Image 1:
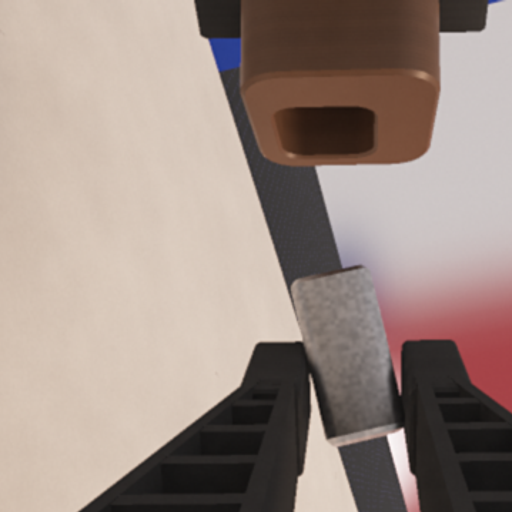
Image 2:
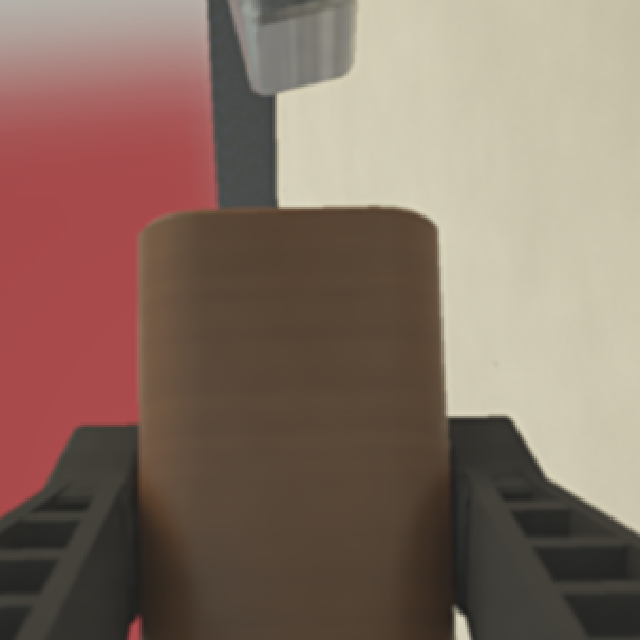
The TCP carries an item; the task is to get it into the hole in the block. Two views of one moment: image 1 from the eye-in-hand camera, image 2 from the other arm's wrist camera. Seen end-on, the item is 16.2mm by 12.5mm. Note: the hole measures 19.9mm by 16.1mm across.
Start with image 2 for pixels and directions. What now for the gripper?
Swing the item's back end 12.7° right, pivoting on its tip. Shift the item 2.6 mm to the far side. Then slide it straight in.
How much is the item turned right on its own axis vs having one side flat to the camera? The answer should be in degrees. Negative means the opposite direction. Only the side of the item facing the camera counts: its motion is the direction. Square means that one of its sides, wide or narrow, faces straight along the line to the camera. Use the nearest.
7.4
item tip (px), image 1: (330, 282)
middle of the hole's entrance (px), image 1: (326, 134)
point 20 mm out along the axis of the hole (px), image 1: (327, 251)
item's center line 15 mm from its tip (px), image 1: (351, 373)
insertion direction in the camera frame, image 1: [-0.01, -0.99, 0.11]
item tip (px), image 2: (304, 53)
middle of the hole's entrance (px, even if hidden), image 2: (315, 281)
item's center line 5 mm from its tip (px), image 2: (293, 13)
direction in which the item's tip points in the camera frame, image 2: [0.24, 0.96, -0.15]
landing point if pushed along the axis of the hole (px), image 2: (310, 272)
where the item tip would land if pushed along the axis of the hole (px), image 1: (329, 128)
